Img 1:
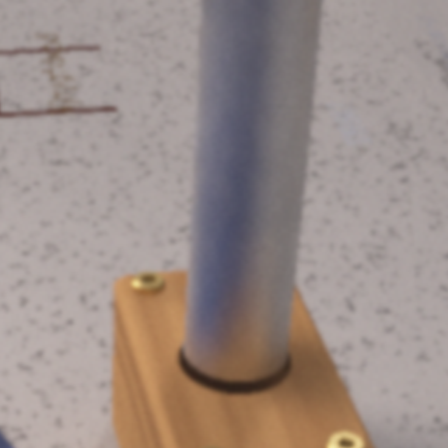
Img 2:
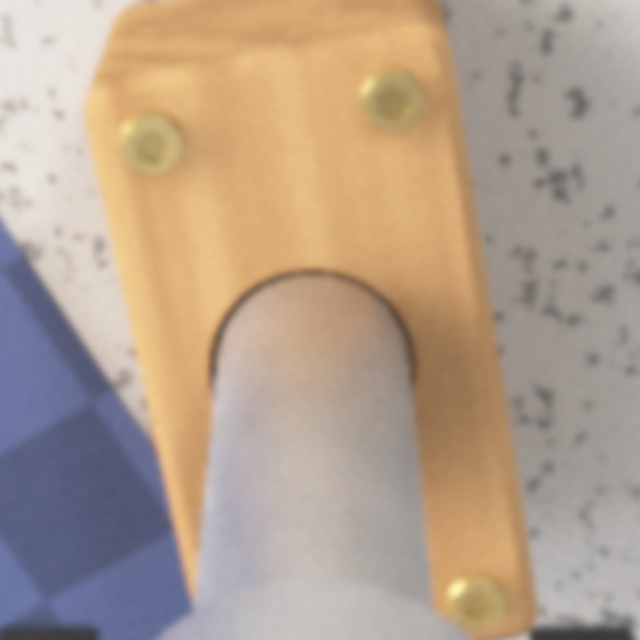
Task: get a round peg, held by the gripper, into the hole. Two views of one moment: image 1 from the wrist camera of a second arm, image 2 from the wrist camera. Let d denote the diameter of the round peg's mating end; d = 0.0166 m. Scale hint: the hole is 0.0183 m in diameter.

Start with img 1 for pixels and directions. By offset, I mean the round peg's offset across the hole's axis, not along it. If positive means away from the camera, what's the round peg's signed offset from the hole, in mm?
+0.8 mm
